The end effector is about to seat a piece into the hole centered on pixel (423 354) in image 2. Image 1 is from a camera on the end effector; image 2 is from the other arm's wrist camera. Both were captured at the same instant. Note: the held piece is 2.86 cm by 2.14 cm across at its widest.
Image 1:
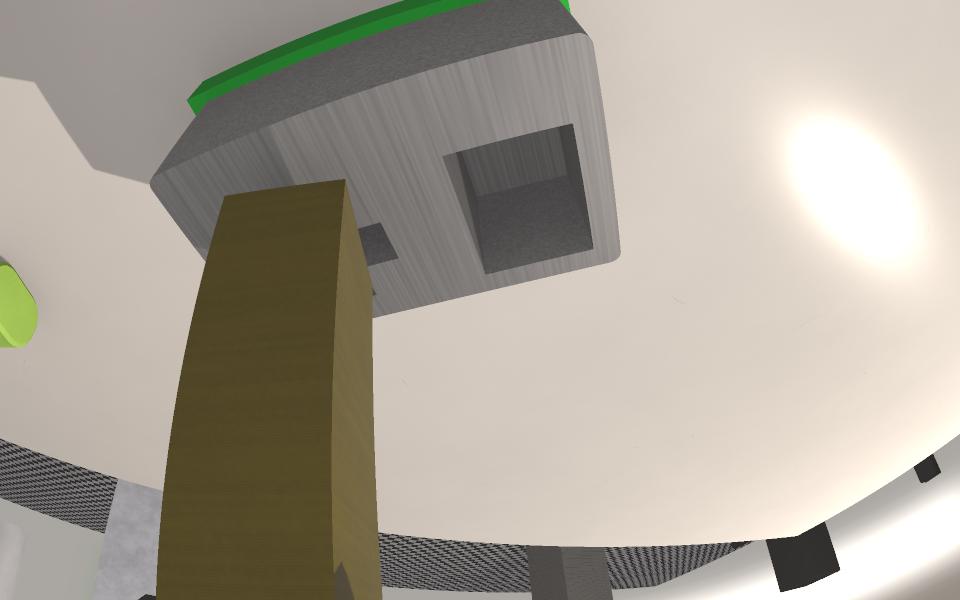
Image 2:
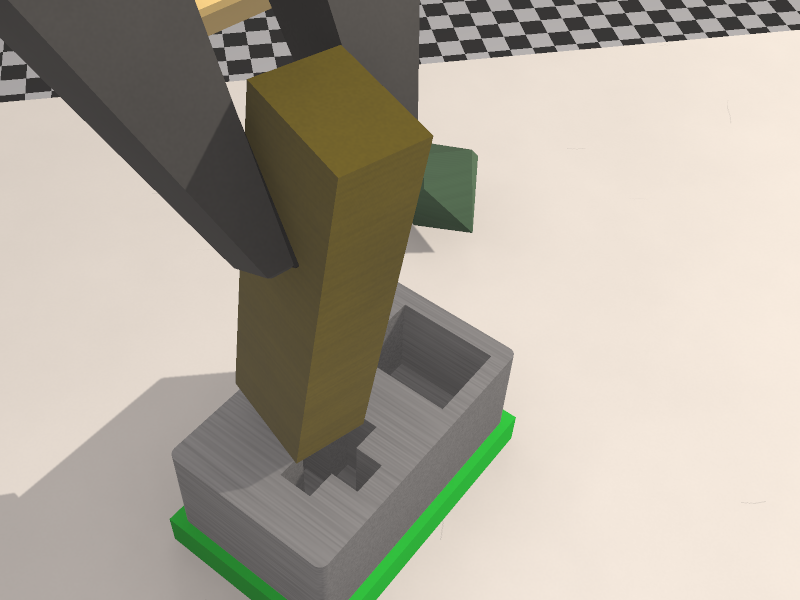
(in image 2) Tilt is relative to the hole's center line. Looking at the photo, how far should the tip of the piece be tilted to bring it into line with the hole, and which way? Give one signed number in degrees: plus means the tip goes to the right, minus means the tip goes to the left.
6°
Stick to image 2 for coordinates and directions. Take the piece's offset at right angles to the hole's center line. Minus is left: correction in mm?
34.0 mm
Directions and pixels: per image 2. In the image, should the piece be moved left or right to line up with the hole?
Right
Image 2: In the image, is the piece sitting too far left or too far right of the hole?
Left
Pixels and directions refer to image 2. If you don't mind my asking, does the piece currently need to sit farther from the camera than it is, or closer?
farther
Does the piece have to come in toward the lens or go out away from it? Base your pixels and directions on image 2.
out
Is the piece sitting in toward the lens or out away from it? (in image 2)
in
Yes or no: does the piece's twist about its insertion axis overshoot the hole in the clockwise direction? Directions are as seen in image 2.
Yes
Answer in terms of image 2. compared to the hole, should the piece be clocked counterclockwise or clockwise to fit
counterclockwise
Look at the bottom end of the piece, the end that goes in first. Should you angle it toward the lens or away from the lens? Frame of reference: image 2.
toward
